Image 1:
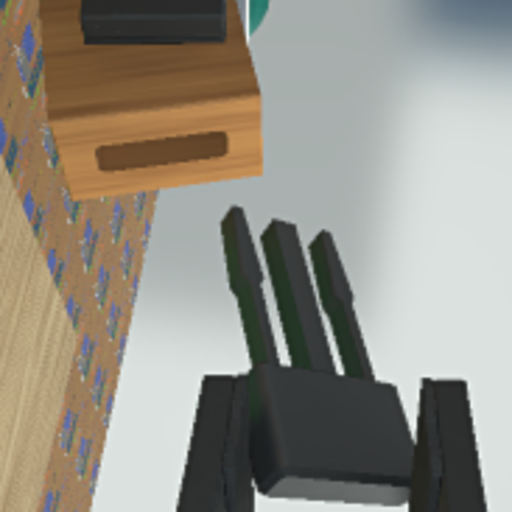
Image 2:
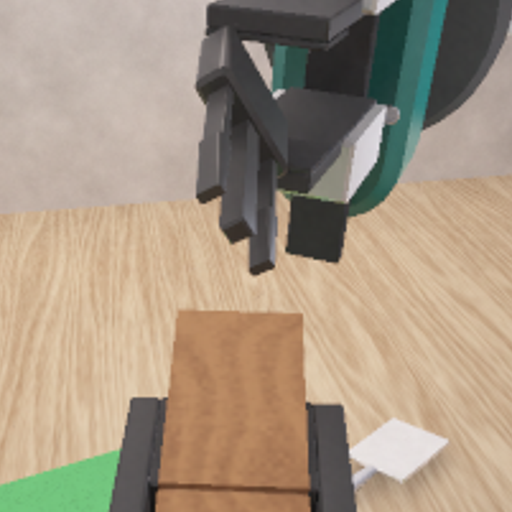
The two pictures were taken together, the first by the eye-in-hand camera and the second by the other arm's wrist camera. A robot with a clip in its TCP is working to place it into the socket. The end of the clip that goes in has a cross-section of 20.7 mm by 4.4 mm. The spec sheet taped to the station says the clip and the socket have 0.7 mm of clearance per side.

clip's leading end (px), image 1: [276, 228]
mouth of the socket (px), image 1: [162, 151]
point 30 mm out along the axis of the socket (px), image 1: [186, 291]
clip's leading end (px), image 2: [237, 232]
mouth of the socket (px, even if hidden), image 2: [236, 389]
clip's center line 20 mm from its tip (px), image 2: [241, 162]
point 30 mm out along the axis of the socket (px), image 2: [241, 268]
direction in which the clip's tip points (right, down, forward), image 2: [-0.07, 0.77, -0.64]
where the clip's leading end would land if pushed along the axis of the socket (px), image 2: [233, 315]
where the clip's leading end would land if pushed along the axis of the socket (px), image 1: [255, 143]
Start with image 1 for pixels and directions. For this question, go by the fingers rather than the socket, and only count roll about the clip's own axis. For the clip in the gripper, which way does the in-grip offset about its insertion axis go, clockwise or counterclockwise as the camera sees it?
clockwise
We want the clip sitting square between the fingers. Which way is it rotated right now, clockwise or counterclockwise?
Right now it's rotated clockwise, by 33°.
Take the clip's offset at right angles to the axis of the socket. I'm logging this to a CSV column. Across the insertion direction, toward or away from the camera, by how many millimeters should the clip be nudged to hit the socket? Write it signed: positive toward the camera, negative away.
2.2
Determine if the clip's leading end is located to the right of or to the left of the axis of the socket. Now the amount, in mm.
15.7 mm right
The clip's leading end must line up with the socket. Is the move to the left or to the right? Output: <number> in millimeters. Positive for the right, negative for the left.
-15.7
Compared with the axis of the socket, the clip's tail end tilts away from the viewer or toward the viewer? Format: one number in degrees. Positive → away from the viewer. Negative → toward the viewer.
-1
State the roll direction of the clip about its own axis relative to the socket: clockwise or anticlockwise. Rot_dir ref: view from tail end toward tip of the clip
clockwise
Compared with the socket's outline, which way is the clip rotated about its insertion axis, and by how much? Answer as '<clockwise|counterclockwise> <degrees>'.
clockwise 31
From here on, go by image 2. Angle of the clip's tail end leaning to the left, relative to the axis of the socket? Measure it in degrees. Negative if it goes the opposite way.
-1
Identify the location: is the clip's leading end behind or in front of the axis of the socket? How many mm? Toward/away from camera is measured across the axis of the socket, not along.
15.8 mm in front
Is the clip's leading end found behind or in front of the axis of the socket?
in front
